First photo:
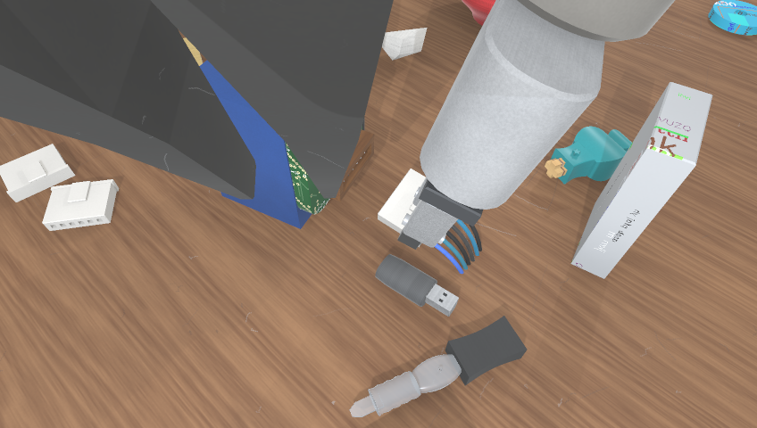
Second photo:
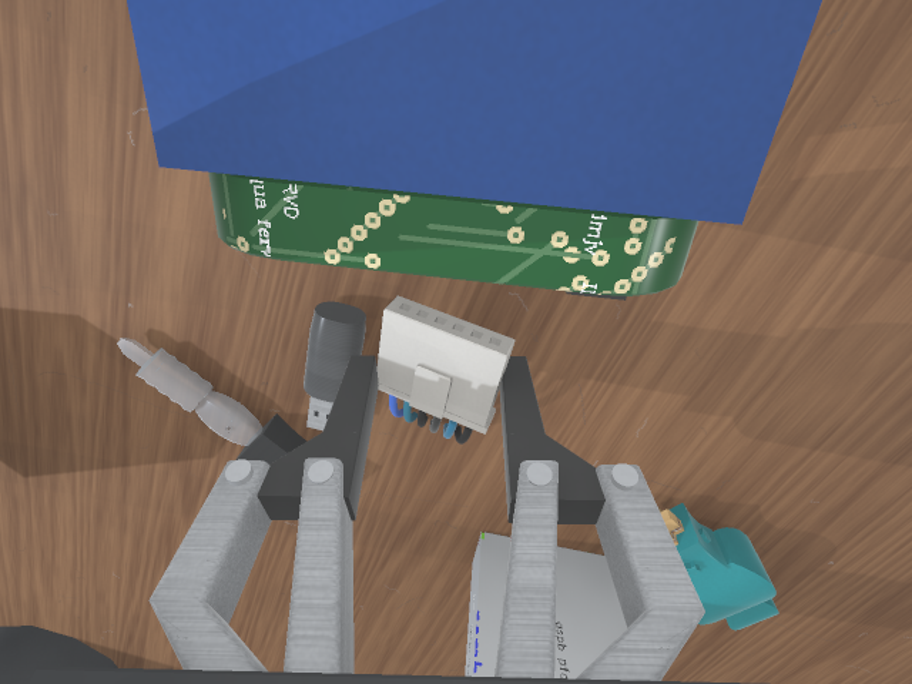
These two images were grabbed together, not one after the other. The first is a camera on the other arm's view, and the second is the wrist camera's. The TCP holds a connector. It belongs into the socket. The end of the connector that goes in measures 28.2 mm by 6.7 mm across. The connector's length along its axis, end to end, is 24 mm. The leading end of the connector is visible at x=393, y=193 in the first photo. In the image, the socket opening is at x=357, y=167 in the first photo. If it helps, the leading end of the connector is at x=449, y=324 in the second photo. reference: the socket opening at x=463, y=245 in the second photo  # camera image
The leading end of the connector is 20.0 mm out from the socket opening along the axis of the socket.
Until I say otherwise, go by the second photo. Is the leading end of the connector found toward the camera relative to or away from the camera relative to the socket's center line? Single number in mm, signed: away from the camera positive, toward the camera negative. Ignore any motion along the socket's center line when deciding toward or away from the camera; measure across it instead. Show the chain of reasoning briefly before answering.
The second photo: leading end at x=449, y=324, socket at x=463, y=245
The first photo: leading end at x=393, y=193, socket at x=357, y=167
Let g be the gap along the axis, d the offset away from the second photo's camera, and s the offset to the right in the second photo
s ≈ -1.4 mm
In the second photo it looks 16.8 mm out along the axis: 0.95 g - 0.32 d = 16.8
In the first photo it looks 5.6 mm across the axis (down is positive): 0.68 d - 0.73 s = 5.6
Solving: g = 20.0 mm, d = 6.7 mm
=> 6.7

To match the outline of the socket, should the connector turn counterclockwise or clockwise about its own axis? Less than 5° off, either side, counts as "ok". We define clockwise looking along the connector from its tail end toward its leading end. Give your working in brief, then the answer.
Across its leading end, its midline runs from x=390, y=301 to x=511, y=347
Matched to the socket, that would run from x=385, y=310 to x=513, y=337
So it's rolled about 15° counterclockwise
=> clockwise

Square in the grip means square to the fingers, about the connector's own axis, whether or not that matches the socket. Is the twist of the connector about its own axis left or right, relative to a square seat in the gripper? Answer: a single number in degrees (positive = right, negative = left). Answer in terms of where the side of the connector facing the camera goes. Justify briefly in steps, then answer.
Across its leading end, its midline runs from x=390, y=301 to x=511, y=347
Square in the fingers, that would run from x=384, y=313 to x=513, y=334
So it's rolled about 20° left
=> -20

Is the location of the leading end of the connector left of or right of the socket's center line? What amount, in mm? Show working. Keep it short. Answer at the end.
Leading end at x=449, y=324, socket at x=463, y=245
Gap along the axis ≈ 20.0 mm
Pushed straight in, it lands at x=457, y=233
Its miss has a component of 7.3 px left
Scale that way ≈ 5.28 px/mm
Offset = 7.3 / 5.28 = 1.4 mm
=> left, 1.4 mm

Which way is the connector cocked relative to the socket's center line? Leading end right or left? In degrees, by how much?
right, 6°

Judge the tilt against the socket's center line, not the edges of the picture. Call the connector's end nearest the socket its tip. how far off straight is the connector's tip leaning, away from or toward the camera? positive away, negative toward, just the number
-9°

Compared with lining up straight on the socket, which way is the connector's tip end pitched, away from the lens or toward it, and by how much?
Toward the lens, 9°

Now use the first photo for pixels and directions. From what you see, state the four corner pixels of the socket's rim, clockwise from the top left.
x=371, y=142, x=371, y=153, x=343, y=192, x=342, y=182

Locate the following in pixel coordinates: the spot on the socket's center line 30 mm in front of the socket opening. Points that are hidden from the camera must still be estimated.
x=416, y=188

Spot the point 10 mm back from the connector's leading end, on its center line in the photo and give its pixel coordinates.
x=411, y=204

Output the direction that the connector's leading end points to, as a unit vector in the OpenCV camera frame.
[-0.83, -0.52, 0.20]

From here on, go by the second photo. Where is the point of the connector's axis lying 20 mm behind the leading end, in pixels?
x=435, y=390

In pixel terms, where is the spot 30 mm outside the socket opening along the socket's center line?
x=451, y=381

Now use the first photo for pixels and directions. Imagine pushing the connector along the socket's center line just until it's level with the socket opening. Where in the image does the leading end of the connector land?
x=356, y=179

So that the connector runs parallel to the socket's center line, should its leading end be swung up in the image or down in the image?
down

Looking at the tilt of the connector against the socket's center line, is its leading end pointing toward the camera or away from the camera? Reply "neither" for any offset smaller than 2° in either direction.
toward
